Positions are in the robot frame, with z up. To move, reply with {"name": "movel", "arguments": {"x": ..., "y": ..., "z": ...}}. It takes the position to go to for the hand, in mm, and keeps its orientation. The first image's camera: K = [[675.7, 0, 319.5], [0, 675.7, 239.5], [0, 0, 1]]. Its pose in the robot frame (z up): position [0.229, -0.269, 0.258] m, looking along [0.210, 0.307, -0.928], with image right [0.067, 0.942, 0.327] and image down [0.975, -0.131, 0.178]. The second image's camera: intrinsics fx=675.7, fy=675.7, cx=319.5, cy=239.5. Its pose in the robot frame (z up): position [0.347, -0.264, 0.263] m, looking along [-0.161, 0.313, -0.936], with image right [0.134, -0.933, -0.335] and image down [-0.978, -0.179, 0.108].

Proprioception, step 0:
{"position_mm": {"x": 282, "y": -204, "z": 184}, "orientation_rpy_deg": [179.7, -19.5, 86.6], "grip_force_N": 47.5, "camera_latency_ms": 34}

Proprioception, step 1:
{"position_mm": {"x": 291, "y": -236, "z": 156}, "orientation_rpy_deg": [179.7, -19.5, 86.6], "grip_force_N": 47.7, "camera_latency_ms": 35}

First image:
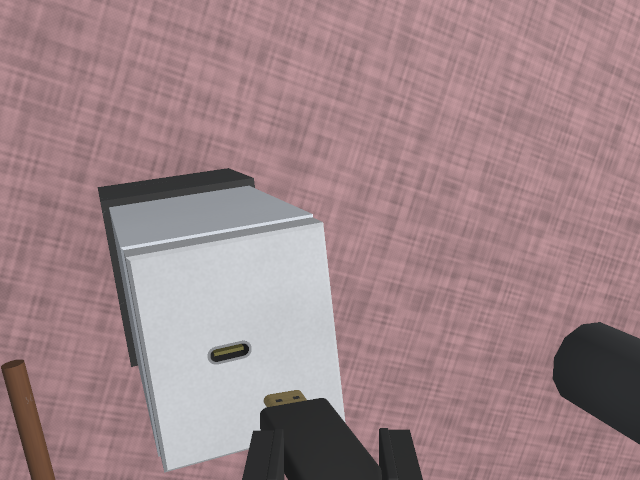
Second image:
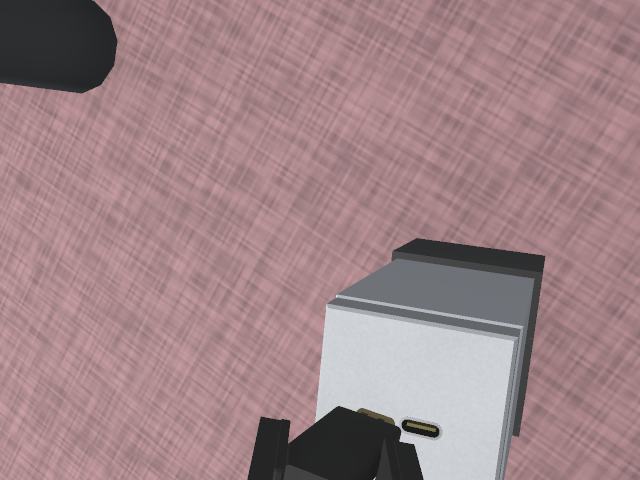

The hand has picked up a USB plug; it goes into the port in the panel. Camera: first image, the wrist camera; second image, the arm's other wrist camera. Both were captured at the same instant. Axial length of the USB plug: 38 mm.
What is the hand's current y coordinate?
-236
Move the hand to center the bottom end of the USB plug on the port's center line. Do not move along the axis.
{"name": "movel", "arguments": {"x": 285, "y": -243, "z": 156}}
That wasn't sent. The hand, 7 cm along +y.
{"name": "movel", "arguments": {"x": 291, "y": -166, "z": 156}}
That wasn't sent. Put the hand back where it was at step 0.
{"name": "movel", "arguments": {"x": 282, "y": -204, "z": 184}}
